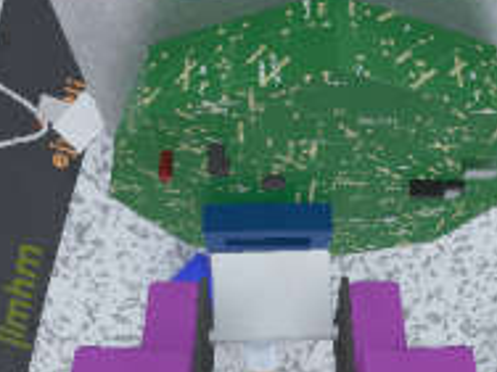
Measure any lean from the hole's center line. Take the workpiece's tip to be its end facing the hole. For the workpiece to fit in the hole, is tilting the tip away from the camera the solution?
Yes
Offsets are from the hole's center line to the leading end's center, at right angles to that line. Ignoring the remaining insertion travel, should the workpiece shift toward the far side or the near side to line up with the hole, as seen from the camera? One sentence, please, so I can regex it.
It should shift toward the far side.
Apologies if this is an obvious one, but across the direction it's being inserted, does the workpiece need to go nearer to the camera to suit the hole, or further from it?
further
